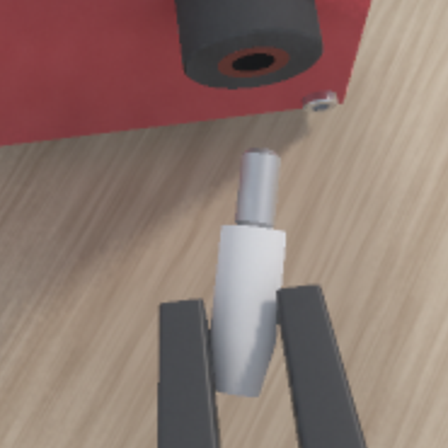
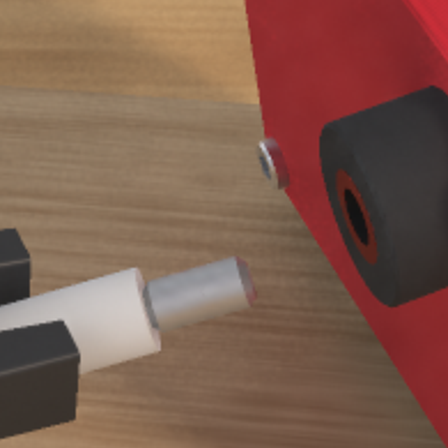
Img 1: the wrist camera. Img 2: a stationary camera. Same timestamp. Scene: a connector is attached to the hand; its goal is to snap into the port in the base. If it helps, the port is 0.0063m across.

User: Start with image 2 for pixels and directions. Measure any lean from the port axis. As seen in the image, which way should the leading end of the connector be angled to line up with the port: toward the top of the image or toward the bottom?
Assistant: top
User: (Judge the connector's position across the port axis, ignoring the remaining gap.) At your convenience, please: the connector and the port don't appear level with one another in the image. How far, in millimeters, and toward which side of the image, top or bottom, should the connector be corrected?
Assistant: Toward the top, 2.2 mm
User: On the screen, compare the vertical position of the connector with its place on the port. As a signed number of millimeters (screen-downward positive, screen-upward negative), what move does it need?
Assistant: -2.2 mm
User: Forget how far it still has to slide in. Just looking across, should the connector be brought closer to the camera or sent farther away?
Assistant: closer
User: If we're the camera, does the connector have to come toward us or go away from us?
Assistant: toward us
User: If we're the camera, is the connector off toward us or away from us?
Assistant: away from us
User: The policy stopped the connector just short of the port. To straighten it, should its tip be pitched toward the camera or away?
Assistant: Its tip should be pitched away from the camera.
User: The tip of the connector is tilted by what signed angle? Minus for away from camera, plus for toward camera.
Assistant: +15°
